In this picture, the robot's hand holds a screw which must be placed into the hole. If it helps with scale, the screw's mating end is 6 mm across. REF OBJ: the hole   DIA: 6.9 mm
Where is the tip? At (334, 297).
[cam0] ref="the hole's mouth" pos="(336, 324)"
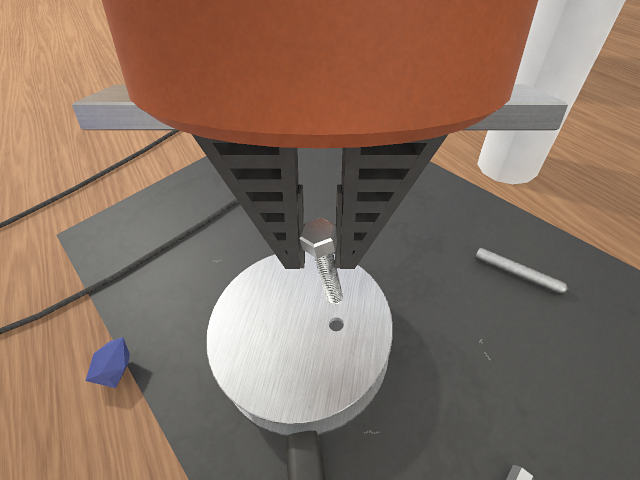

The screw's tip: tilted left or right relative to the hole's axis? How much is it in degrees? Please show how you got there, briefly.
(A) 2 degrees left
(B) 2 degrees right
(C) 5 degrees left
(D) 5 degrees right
Tip at (334, 297)
30 mm back along its center line: (321, 245)
If it were straight, that would be at (330, 243)
The difference has a component of 9.5 px left
At about 3.47 px/mm, that's 9.5 / 3.47 = 2.7 mm
Its top leans asin(2.7 / 30) = 5° that way, so its tip points right
So: D
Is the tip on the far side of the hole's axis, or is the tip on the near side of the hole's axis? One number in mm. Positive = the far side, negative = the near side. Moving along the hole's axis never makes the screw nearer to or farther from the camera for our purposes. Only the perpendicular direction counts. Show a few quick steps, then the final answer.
Tip at (334, 297), hole at (336, 324)
Gap along the axis ≈ 40.6 mm
Pushed straight in, it lands at (338, 345)
Its miss has a component of 21.1 px to the near side
Scale that way ≈ 2.09 px/mm
Offset = 21.1 / 2.09 = 10.1 mm
So: -10.1
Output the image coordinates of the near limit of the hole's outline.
(336, 331)
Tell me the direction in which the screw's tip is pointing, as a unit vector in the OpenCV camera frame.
[0.16, 0.63, 0.76]
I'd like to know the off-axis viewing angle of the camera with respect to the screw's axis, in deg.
31
